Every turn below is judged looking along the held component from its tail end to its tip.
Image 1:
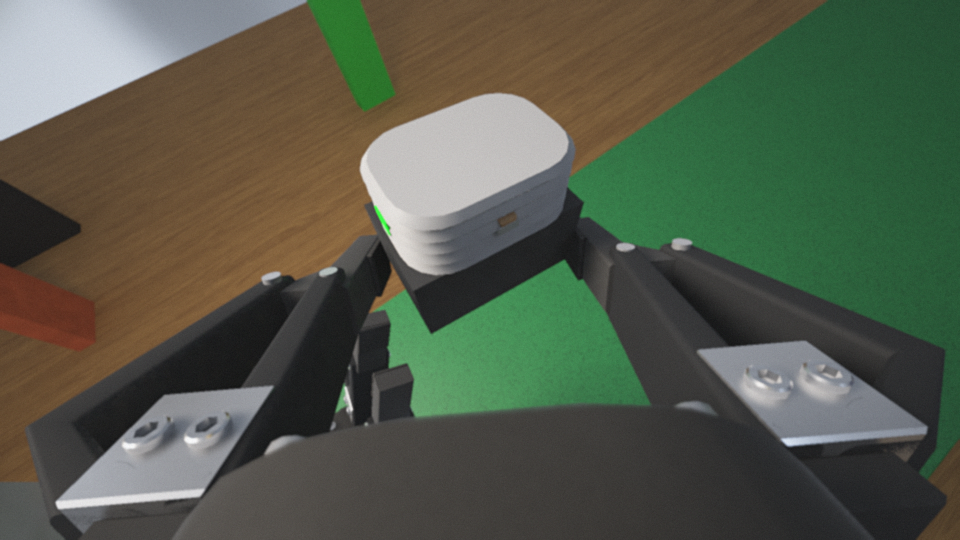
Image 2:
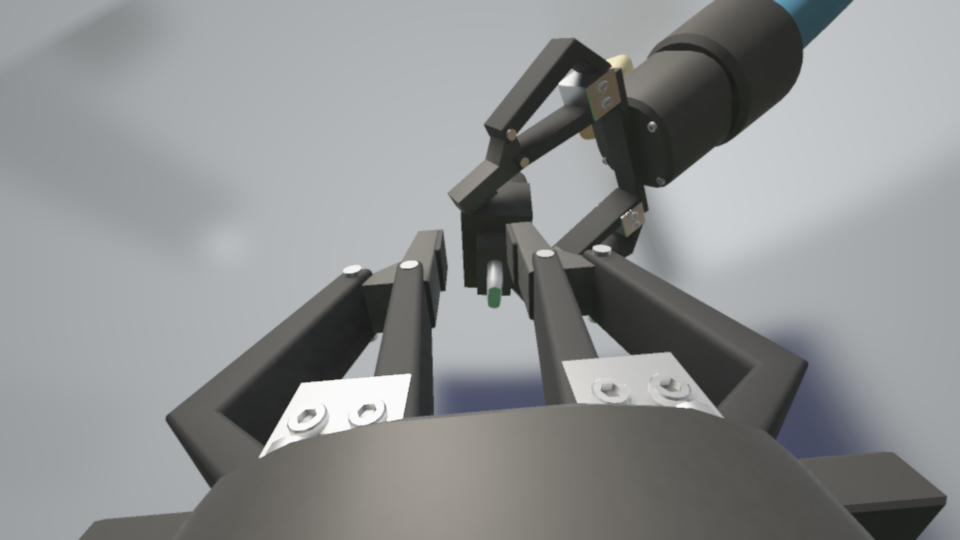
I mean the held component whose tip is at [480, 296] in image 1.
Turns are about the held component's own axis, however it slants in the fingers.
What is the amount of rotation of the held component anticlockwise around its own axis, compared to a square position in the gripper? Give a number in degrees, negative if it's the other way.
27
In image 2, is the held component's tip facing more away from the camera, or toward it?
Toward
